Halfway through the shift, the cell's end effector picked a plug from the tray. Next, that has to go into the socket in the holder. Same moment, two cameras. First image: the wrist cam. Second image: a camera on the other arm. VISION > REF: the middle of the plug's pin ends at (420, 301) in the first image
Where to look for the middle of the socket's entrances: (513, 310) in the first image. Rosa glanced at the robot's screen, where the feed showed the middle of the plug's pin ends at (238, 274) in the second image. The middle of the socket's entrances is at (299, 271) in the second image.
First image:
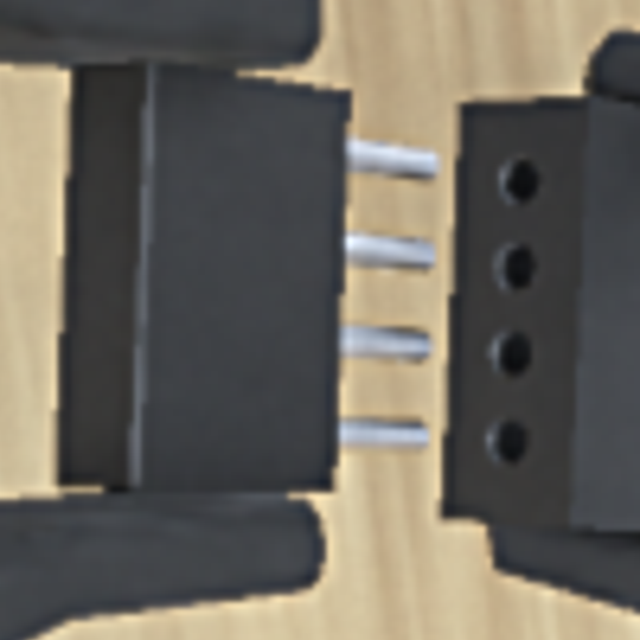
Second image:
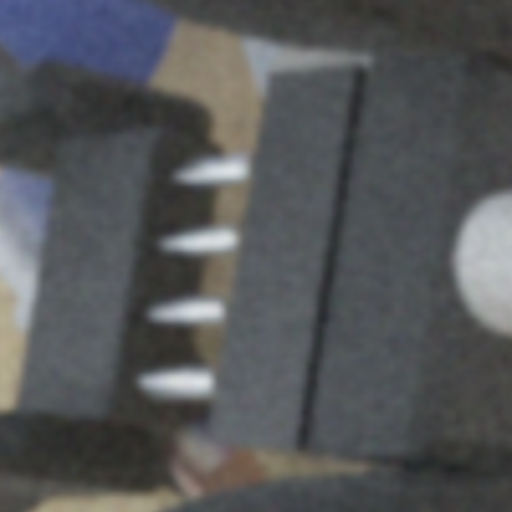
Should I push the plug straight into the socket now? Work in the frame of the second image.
Yes. It's lined up and straight, so slide it straight in.
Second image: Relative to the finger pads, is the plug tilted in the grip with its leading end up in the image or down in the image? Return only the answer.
Down
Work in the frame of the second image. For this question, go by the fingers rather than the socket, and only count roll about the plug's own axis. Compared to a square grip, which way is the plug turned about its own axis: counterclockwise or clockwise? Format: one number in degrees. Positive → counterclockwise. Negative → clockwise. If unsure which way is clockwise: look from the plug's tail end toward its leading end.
0
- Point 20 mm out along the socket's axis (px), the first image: (280, 285)
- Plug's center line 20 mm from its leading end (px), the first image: (168, 280)
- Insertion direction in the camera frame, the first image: [0.62, 0.07, 0.78]
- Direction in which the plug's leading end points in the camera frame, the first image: [0.62, 0.05, 0.78]
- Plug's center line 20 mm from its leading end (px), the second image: (100, 283)
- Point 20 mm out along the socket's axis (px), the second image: (152, 276)
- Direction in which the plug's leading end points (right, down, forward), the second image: [0.70, -0.03, -0.71]
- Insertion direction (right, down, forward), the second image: [0.70, -0.01, -0.72]
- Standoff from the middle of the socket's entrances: 8.2 mm
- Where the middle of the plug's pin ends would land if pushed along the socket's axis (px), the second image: (302, 271)
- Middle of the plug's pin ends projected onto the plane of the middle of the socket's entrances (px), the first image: (510, 310)
